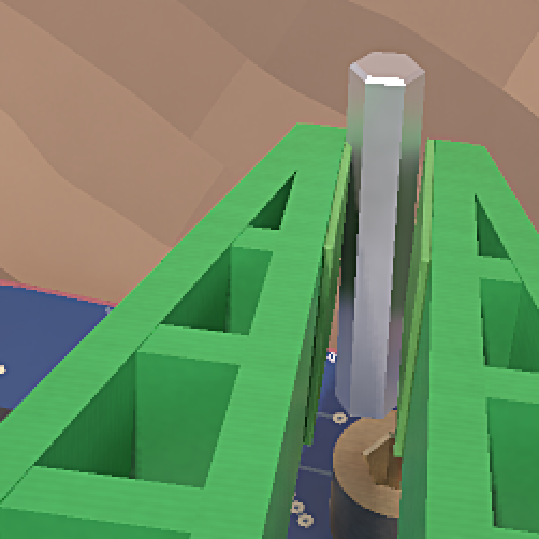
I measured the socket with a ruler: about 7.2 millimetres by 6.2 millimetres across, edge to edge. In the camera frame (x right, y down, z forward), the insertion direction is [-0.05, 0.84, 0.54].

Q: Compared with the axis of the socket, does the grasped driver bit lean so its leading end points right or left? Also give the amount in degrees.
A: Right, 1°
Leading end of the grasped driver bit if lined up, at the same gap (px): (405, 421)
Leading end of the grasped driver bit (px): (368, 400)

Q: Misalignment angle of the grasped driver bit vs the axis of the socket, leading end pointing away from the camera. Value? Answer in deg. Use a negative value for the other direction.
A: -5

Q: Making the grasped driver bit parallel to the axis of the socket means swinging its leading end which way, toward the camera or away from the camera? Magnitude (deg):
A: Away, 5°
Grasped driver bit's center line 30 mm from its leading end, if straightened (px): (387, 151)
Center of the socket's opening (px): (401, 461)

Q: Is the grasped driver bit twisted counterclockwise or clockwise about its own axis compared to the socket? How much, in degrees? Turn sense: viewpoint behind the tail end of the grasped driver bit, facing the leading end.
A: Counterclockwise, 8°

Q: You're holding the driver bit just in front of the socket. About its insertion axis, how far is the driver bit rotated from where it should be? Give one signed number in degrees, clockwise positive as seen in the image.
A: -8°
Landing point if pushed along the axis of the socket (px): (364, 441)

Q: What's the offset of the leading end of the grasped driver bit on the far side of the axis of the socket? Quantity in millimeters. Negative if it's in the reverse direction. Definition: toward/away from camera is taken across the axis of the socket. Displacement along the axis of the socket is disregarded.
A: 2.2

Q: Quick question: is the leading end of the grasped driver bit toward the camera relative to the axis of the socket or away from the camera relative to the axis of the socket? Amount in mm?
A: Away, 2.2 mm
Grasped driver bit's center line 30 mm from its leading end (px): (383, 135)
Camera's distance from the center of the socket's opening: 13.3 cm
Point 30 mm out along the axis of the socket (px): (425, 224)
